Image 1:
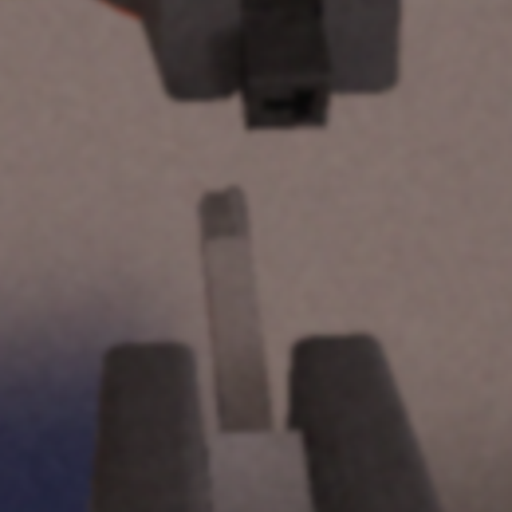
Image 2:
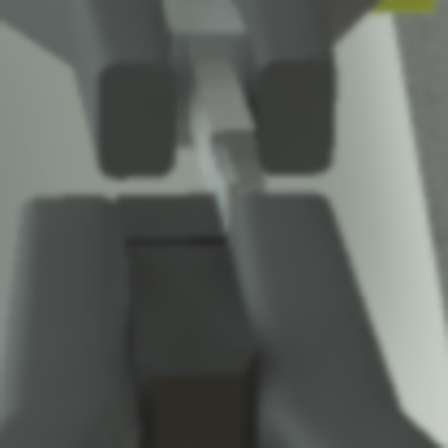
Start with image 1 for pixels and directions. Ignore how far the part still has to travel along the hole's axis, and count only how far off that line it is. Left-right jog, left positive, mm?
-7.9 mm

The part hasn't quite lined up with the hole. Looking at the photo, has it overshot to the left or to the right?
It has overshot to the left.

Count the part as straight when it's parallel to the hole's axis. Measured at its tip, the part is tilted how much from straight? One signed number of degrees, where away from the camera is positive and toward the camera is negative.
-3°
